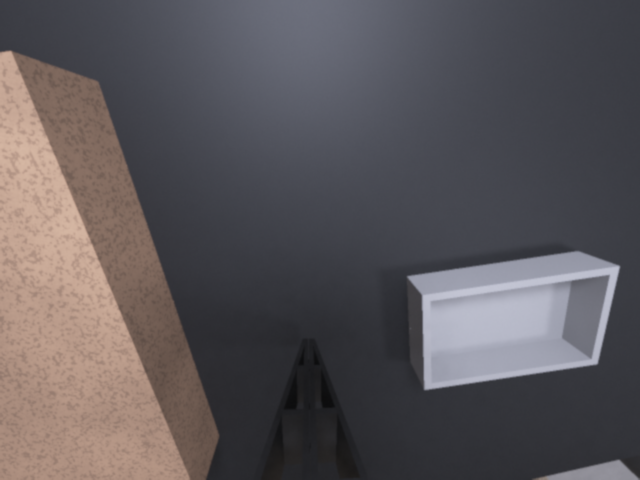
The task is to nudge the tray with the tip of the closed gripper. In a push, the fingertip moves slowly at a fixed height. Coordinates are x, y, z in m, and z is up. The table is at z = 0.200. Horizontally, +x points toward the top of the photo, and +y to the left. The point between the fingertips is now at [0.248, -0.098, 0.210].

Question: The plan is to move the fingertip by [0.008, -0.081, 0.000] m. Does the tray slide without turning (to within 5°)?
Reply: Yes.

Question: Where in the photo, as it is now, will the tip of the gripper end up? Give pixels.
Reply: [450, 332]

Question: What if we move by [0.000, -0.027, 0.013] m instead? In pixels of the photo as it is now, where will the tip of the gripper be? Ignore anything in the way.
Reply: [361, 364]

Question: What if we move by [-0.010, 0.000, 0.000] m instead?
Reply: [309, 363]
